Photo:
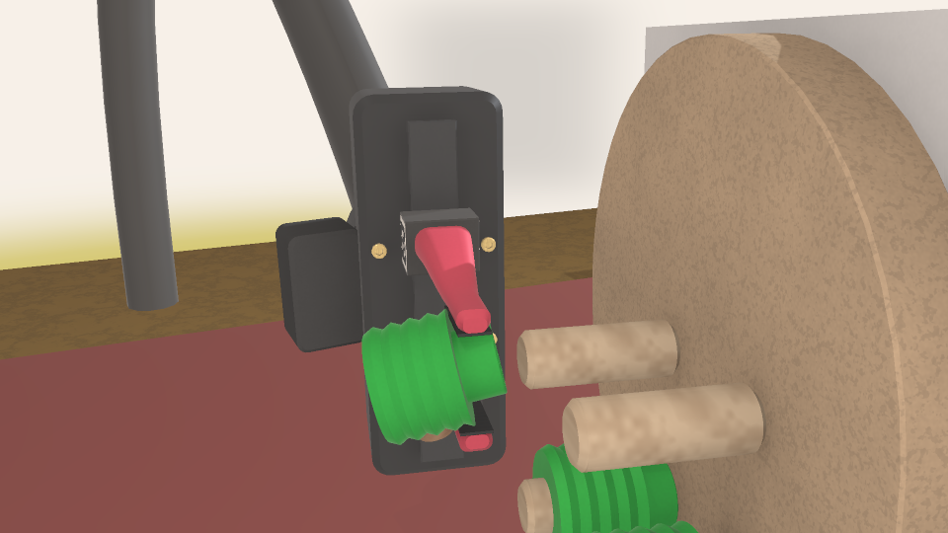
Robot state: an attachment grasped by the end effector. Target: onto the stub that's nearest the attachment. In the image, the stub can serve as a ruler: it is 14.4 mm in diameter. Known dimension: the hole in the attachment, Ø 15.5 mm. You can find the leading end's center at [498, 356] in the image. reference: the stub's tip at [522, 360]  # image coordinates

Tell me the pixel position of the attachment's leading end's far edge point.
[498, 355]
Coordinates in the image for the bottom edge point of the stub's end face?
[524, 383]
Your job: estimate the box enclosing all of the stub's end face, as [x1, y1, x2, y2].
[516, 336, 527, 383]
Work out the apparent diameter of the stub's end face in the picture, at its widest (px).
47 px
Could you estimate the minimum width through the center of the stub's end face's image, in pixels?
10 px
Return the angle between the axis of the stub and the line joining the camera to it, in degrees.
78°
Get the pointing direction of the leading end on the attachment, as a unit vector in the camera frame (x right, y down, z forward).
[0.97, -0.25, -0.02]
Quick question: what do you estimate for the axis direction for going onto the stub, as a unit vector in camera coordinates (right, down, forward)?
[0.98, -0.06, 0.17]
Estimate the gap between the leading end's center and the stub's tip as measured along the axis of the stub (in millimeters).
3 mm
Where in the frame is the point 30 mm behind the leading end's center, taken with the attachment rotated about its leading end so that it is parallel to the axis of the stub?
[381, 366]
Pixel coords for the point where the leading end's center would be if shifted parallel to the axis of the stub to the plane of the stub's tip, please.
[511, 355]
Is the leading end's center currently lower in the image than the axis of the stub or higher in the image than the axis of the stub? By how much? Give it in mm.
Higher, 1 mm
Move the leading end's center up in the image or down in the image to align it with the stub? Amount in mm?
Down, 1 mm
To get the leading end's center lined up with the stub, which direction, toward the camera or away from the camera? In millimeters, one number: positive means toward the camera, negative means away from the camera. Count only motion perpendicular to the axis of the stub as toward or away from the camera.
12
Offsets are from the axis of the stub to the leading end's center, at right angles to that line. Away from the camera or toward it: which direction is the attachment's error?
Away from the camera.
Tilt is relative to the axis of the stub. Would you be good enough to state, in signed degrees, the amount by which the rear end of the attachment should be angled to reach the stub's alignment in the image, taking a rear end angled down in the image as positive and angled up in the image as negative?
-9°
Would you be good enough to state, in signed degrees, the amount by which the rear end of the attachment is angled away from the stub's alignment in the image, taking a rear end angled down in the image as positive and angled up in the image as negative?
+9°
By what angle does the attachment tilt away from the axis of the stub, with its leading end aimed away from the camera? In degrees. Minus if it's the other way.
-12
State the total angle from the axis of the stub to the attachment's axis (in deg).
15°
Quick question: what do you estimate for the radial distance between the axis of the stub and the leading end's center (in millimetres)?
12 mm
